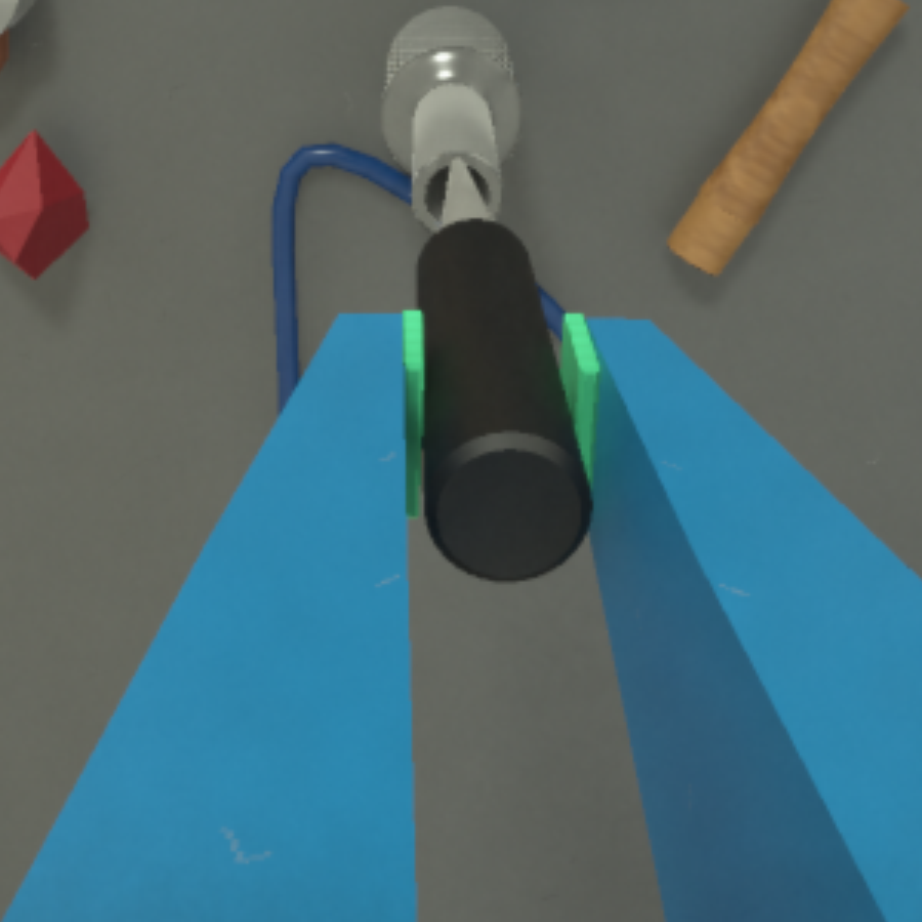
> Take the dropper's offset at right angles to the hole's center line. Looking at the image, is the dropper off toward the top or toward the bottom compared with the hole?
It's off toward the top of the image.
